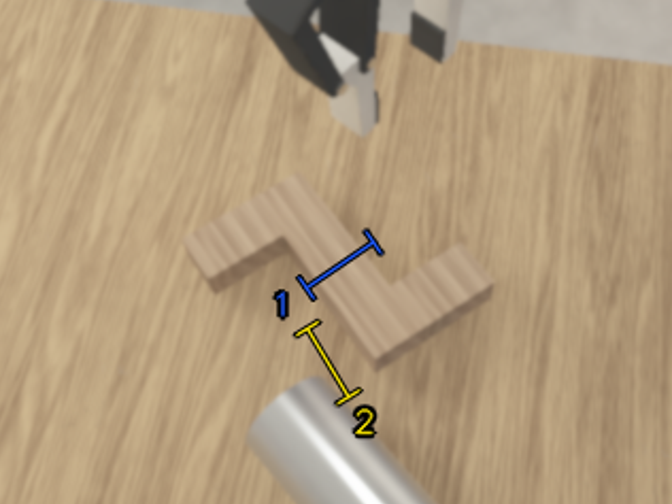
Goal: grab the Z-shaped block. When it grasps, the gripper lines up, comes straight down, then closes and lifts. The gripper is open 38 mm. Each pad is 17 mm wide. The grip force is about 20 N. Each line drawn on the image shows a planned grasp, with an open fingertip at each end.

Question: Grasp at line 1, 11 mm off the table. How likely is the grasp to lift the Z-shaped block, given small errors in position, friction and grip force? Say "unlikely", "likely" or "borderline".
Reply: likely
